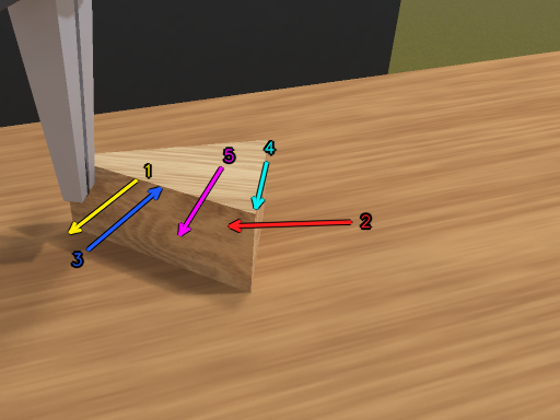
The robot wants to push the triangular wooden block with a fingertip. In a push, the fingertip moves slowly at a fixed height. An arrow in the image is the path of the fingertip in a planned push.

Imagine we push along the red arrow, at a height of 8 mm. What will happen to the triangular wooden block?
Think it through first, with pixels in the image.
The push goes from (350, 222) to (230, 226).
In the image, it goes mostly left.
The center of mass is at (193, 205). Projected to the push's height, it's at (193, 228).
The push's line passes through the center of mass.
Pushing left, through the center of mass, slides it with almost no turn.
Answer: It slides along with almost no turn.
